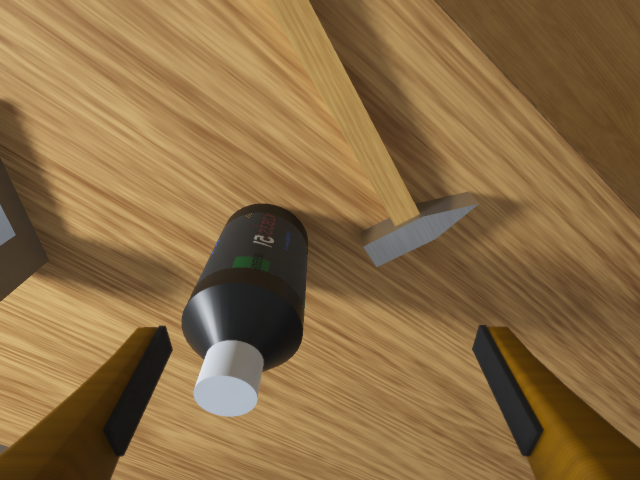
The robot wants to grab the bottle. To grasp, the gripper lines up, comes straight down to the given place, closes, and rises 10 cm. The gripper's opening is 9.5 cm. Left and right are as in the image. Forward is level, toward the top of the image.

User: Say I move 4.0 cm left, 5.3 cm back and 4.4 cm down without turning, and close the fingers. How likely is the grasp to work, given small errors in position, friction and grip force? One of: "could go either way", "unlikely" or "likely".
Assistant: likely

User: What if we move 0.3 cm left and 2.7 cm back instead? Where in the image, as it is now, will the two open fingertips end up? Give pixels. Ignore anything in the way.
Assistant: [178, 393] and [449, 393]

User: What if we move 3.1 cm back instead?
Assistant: [188, 400] and [455, 400]

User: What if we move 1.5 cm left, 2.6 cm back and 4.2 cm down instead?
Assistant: [182, 309] and [393, 308]

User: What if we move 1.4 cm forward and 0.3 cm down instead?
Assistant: [164, 296] and [480, 295]
